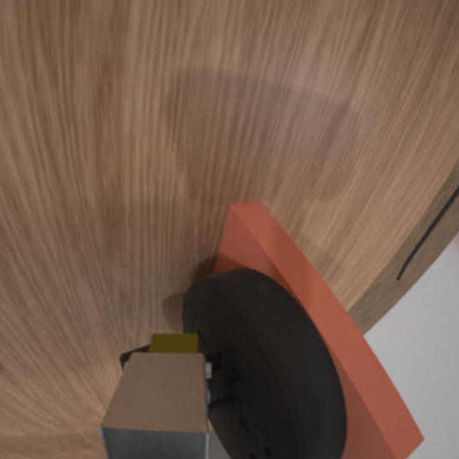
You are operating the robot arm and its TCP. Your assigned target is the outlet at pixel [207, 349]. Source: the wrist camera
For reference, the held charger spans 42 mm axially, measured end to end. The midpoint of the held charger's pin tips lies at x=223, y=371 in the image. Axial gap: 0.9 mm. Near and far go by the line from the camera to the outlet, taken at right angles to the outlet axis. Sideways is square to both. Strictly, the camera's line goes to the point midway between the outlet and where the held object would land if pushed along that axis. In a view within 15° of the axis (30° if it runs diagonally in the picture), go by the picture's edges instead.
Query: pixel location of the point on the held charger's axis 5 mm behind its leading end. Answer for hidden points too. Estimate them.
x=214, y=376

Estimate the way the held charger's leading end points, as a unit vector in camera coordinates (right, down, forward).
[0.89, -0.29, 0.35]

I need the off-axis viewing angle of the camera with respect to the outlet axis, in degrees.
73

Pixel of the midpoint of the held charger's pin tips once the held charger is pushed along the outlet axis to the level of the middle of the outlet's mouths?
x=225, y=371

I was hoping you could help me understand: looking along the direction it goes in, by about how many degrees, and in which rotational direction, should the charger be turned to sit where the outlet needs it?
15° clockwise

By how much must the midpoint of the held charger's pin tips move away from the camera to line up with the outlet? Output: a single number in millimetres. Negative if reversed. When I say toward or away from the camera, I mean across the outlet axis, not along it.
+14.9

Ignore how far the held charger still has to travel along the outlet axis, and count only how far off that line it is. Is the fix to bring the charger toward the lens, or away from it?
Away from the lens, 14.9 mm.

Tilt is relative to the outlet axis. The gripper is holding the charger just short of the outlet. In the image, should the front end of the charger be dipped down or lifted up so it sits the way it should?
down

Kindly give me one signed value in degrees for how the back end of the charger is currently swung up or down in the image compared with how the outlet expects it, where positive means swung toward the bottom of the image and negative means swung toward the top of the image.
+3°
